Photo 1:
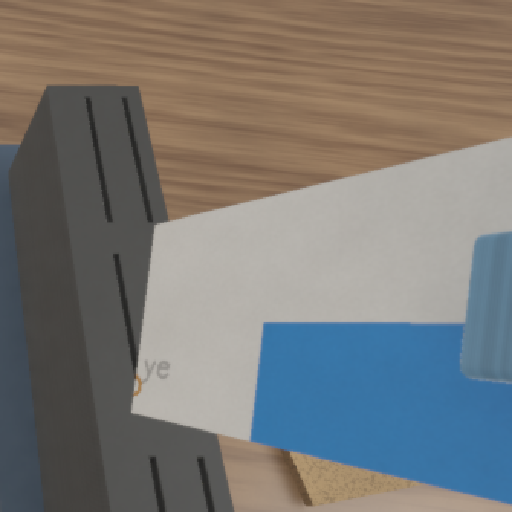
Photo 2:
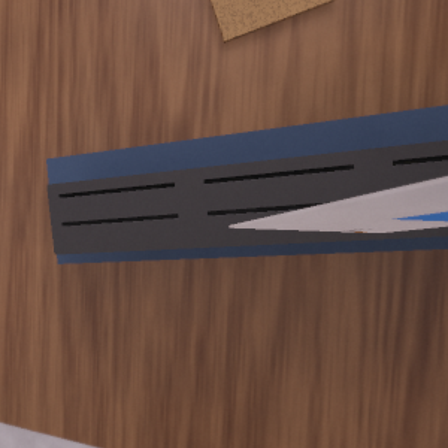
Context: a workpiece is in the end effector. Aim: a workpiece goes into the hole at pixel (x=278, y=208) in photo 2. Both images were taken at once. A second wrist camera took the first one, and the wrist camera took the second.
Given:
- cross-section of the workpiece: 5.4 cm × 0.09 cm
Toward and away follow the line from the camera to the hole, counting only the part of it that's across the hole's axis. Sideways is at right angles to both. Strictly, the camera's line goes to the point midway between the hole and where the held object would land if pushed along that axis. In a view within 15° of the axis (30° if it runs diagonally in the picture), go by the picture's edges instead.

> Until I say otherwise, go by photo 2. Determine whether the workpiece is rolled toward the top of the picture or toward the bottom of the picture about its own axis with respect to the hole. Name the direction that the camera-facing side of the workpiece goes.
Up
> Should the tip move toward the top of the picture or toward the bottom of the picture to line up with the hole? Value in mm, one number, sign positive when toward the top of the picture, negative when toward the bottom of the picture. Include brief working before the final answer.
Tip at (303, 229), hole at (278, 208)
Gap along the axis ≈ 19.7 mm
Pushed straight in, it lands at (288, 222)
Its miss has a component of 13.8 px toward the bottom of the picture
Scale that way ≈ 2.39 px/mm
Offset = 13.8 / 2.39 = 5.8 mm
Answer: +5.8
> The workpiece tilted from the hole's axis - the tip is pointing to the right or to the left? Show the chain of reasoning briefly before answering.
Tip at (303, 229)
50 mm back along its center line: (434, 210)
If it were straight, that would be at (366, 257)
The difference has a component of 74.9 px to the right
At about 5.11 px/mm, that's 74.9 / 5.11 = 14.7 mm
Its back end leans asin(14.7 / 50) = 17° that way, so its tip points to the left
Answer: Left
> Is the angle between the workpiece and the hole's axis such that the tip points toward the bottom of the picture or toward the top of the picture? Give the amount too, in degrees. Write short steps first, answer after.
Tip at (303, 229)
50 mm back along its center line: (434, 210)
If it were straight, that would be at (366, 257)
The difference has a component of 48.3 px toward the top of the picture
At about 4.05 px/mm, that's 48.3 / 4.05 = 11.9 mm
Its back end leans asin(11.9 / 50) = 14° that way, so its tip points toward the bottom of the picture
Answer: Down, 14°
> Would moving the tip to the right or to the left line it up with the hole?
Left
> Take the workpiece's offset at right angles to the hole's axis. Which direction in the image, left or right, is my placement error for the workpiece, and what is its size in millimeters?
Right, 3.8 mm
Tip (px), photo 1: (144, 318)
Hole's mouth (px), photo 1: (129, 329)
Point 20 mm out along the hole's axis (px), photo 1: (164, 307)
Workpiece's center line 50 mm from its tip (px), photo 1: (342, 316)
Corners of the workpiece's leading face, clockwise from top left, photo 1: (154, 229), (156, 230), (134, 407), (131, 407)
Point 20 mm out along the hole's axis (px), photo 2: (292, 213)
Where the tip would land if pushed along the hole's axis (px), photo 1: (112, 338)
